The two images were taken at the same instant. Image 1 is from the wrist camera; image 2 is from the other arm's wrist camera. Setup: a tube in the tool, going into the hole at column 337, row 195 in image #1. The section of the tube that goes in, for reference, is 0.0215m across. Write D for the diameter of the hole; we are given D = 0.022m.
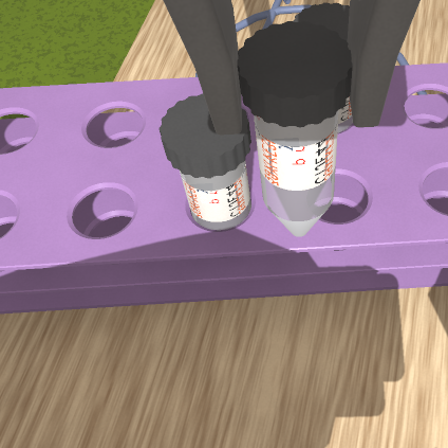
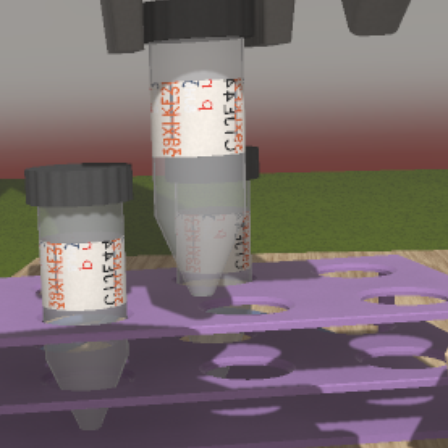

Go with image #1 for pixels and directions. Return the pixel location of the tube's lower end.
[299, 230]
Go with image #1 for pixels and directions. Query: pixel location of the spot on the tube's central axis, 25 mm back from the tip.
[297, 180]
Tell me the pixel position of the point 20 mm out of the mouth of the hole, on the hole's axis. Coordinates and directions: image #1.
[340, 157]
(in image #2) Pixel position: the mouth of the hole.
[246, 305]
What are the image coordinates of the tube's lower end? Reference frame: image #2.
[202, 294]
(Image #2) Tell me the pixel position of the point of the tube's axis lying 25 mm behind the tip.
[199, 189]
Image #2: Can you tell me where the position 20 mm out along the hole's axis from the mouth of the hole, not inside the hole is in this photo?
[244, 228]
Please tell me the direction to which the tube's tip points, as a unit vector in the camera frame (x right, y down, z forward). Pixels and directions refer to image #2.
[0.05, 0.98, 0.20]
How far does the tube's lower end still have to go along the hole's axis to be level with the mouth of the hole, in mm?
7.2 mm
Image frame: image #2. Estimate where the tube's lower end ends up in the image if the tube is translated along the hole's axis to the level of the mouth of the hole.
[203, 323]
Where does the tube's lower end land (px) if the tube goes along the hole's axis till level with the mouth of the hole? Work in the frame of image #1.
[299, 242]
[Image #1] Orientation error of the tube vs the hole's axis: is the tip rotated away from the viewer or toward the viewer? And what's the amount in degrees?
0.5° toward
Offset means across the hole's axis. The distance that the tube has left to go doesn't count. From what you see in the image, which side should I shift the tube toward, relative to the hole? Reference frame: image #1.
The right
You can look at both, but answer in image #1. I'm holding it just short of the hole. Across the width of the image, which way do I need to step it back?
To the right.
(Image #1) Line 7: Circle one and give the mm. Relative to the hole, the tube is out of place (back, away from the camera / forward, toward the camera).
Forward, toward the camera, 20.2 mm
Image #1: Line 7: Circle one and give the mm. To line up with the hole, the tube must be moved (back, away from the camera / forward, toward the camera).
Back, away from the camera, 20.2 mm
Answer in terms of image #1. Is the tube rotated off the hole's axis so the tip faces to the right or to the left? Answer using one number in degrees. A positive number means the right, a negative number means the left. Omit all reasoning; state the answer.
0.1
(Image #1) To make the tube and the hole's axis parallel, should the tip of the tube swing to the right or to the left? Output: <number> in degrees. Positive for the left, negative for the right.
0.1
